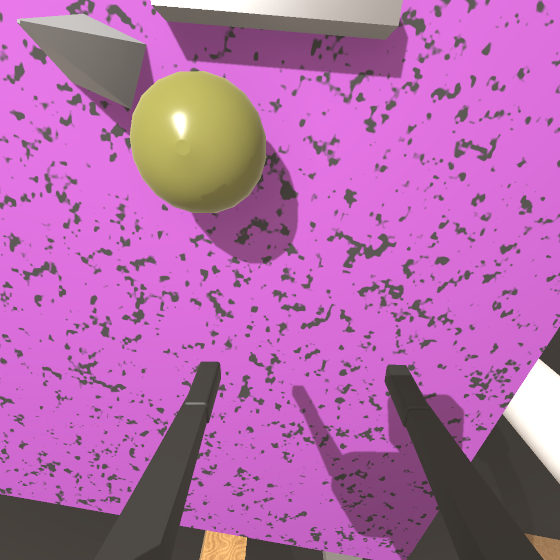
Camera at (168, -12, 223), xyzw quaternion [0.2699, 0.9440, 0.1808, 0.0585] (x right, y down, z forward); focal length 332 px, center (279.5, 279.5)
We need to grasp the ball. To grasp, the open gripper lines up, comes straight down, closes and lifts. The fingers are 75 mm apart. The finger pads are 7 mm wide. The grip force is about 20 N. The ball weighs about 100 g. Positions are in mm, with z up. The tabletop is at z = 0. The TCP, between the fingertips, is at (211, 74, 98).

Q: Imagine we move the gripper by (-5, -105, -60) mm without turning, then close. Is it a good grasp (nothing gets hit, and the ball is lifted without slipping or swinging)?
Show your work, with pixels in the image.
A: Open fingertips: (130, 153) and (273, 155)
Their height above the table: 39 mm
Way in: clear.
The fingers overlap it by 30 mm from their tips.
Width at the pads: 67 mm
Once gripped, the pads press on it about 10° from head-on.
Weight: about 100 g
Center of mass: (201, 147), 4 mm horizontally from the middle of where it's gripped
The pads can hold that.
Answer: Yes.

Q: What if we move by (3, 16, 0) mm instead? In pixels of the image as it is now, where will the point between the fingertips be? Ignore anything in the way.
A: (314, 398)

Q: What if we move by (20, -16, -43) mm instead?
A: (254, 320)
